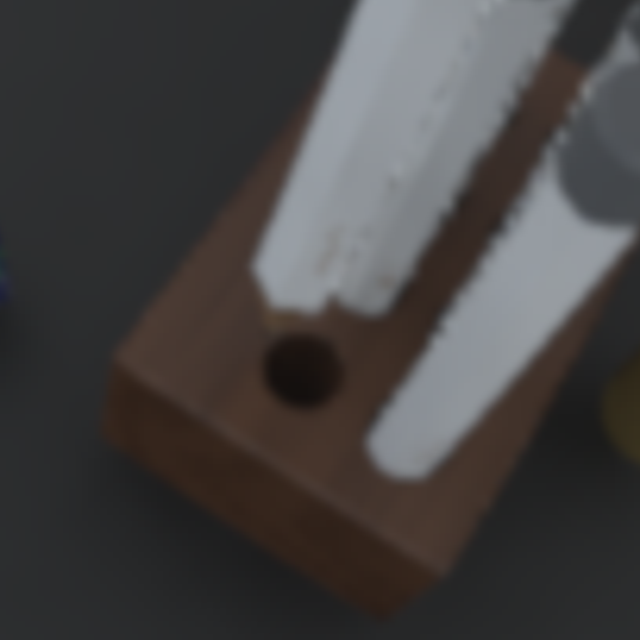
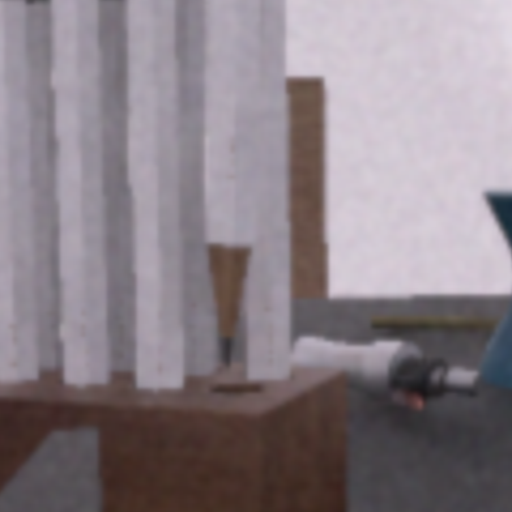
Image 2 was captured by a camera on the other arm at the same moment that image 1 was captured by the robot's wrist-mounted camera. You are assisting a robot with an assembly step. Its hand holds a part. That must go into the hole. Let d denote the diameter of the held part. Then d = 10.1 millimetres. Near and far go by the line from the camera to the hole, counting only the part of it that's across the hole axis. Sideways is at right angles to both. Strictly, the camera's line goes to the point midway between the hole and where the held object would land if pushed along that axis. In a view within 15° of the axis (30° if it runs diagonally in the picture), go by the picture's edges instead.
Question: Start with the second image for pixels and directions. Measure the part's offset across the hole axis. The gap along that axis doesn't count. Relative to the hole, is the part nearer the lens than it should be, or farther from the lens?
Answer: Nearer
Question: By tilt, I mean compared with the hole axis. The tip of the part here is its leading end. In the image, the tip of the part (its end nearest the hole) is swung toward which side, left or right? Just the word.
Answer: left
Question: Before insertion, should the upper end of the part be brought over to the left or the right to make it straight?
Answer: left
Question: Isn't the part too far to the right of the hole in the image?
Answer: No
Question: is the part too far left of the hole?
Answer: yes
